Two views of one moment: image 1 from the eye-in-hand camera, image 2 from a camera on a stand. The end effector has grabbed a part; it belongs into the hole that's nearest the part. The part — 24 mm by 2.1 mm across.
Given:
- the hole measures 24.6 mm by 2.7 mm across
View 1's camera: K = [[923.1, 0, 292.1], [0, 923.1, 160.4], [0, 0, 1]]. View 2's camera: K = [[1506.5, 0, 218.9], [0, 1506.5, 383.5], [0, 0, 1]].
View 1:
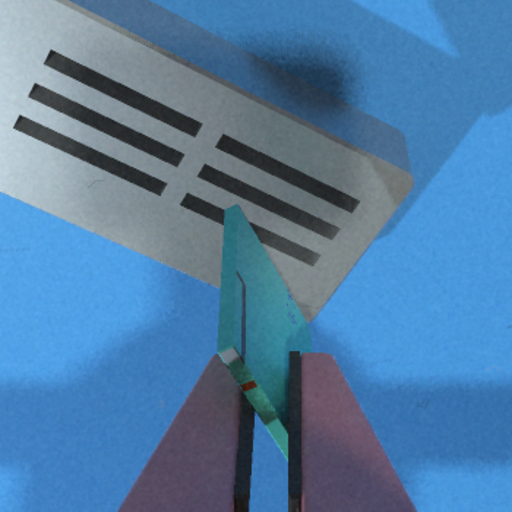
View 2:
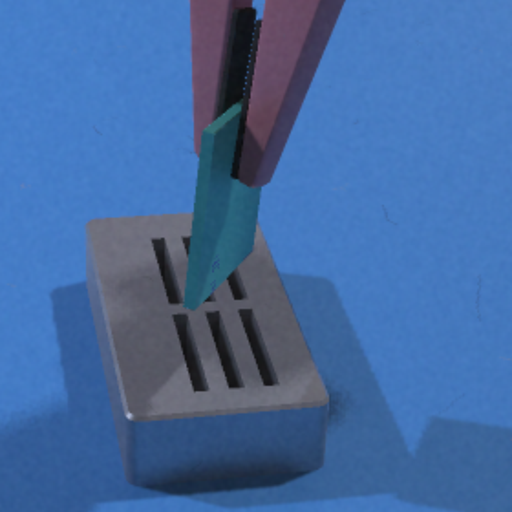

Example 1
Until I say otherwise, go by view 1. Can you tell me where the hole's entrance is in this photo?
(270, 203)
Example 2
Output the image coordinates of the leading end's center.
(268, 270)
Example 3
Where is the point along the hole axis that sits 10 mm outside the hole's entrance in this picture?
(268, 239)
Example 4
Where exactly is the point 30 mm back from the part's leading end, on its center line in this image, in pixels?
(273, 412)
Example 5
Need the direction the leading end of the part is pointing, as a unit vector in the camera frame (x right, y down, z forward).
[-0.04, -0.45, 0.89]
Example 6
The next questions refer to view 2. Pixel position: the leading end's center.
(219, 279)
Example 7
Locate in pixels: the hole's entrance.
(224, 348)
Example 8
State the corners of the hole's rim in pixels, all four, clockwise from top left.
(204, 312), (219, 310), (244, 387), (229, 389)
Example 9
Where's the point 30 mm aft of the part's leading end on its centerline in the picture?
(238, 117)
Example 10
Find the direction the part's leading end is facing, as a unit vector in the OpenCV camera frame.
[-0.11, 0.82, 0.56]
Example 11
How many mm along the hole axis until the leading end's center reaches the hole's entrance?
15.1 mm
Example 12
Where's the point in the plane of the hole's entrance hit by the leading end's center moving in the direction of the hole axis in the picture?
(216, 352)
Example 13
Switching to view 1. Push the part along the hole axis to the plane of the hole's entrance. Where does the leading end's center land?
(270, 212)
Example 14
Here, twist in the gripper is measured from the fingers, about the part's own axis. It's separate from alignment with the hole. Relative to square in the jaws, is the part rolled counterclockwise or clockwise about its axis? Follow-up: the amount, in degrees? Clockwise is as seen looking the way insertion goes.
counterclockwise, 25°
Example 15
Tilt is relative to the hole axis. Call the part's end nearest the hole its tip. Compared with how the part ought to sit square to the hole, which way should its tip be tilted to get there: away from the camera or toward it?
Toward it
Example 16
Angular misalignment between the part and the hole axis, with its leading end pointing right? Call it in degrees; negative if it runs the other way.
-2
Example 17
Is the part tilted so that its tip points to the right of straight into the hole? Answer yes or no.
no
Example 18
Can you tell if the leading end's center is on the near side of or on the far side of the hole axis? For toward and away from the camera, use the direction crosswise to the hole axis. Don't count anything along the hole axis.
far side
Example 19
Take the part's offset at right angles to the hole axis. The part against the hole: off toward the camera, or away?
away
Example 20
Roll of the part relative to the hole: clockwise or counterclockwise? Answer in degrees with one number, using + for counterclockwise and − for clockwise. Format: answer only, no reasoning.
-35
